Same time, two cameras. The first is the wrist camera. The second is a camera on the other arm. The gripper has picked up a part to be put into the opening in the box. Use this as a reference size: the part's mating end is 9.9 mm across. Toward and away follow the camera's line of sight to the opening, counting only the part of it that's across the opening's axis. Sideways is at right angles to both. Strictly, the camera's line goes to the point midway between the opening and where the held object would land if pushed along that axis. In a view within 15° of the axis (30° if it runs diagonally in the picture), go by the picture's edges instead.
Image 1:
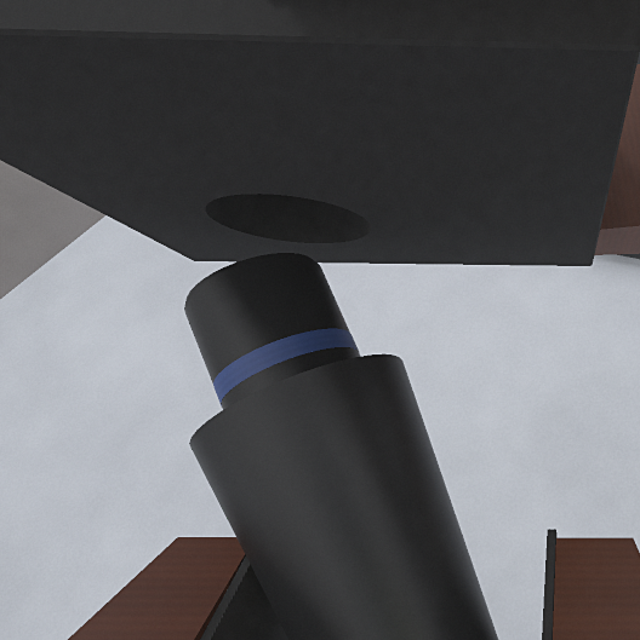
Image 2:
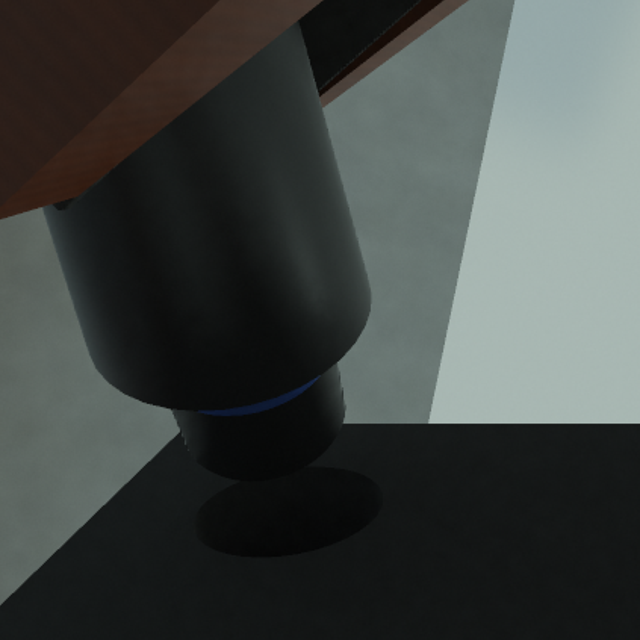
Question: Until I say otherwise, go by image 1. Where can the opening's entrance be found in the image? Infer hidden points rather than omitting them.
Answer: [291, 221]
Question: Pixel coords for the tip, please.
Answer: [254, 285]
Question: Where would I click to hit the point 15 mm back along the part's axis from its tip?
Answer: [330, 467]
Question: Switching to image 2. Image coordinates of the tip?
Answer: [267, 420]
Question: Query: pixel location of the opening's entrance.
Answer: [291, 507]
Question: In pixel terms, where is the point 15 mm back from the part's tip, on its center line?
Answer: [213, 236]
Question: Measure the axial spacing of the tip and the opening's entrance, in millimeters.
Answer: 4.5
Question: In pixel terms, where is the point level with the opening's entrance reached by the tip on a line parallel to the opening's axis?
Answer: [274, 483]
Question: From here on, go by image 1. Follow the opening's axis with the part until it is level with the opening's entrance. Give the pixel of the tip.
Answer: [259, 229]
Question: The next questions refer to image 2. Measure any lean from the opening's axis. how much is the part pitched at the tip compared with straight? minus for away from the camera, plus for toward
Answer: -27°
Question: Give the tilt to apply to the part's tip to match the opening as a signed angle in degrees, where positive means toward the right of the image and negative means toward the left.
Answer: -6°
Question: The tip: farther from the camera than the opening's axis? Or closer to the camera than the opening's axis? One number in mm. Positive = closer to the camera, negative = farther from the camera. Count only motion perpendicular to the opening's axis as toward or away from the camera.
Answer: -3.6
